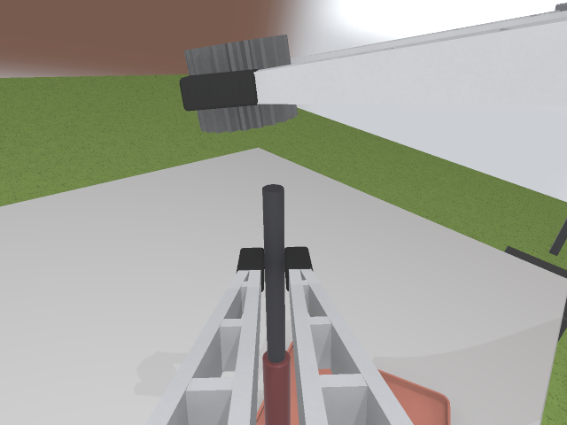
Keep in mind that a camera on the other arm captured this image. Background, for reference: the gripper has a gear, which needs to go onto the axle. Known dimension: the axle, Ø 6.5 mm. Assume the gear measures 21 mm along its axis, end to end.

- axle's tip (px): [273, 188]
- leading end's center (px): [249, 121]
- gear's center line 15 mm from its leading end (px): [239, 65]
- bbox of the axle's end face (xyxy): [262, 184, 284, 192]
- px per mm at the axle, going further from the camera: 1.3
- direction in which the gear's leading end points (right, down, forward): [0.14, 0.92, 0.36]
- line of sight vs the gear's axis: 81°
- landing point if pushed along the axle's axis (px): [252, 187]
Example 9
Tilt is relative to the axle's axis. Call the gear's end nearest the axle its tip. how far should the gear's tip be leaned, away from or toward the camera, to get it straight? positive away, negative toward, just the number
+4°
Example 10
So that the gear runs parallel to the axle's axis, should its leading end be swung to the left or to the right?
left
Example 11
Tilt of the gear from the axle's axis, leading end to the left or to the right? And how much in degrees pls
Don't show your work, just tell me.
8° right
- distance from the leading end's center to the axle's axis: 6 mm
